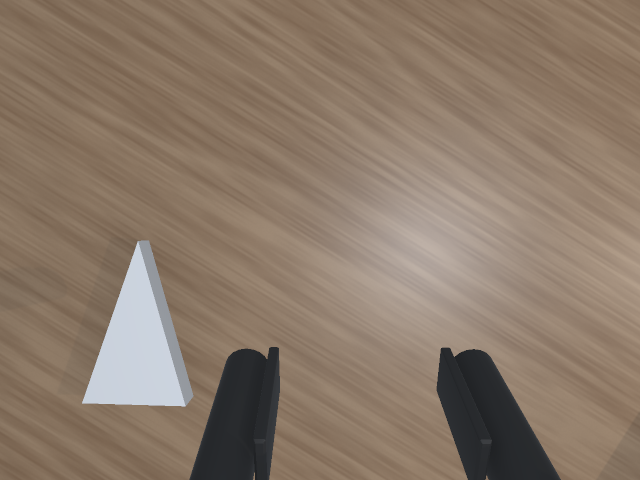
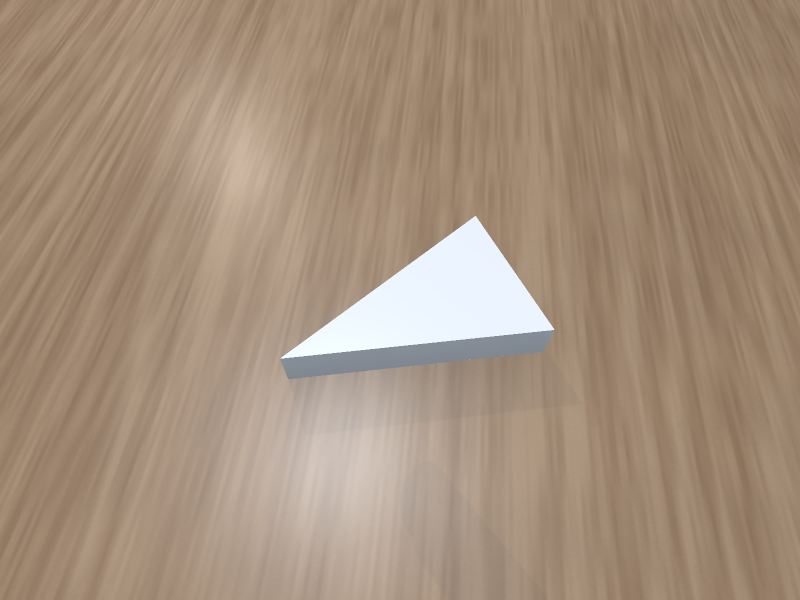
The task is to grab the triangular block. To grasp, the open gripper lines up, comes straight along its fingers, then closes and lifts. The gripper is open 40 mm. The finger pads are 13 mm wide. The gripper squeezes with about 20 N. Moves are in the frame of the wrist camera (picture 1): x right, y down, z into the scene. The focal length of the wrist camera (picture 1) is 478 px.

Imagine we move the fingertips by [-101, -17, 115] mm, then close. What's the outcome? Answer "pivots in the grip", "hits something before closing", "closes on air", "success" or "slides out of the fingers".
success
